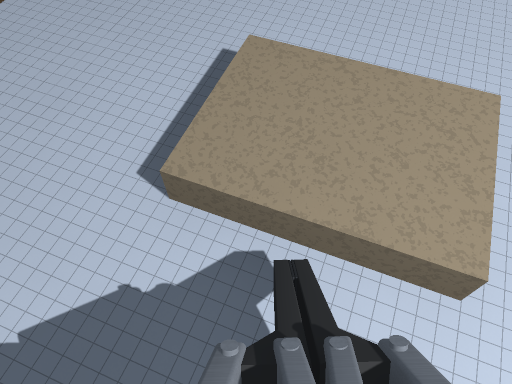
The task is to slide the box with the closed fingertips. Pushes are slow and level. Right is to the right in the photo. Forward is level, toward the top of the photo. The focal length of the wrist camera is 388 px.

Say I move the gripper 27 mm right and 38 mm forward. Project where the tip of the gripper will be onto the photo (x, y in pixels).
(347, 194)

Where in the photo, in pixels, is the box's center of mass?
(338, 146)

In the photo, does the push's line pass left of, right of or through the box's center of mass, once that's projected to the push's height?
Right of it

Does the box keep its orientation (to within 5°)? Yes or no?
No

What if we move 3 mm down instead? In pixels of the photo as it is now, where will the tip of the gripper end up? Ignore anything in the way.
(290, 278)

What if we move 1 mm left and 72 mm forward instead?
(282, 135)
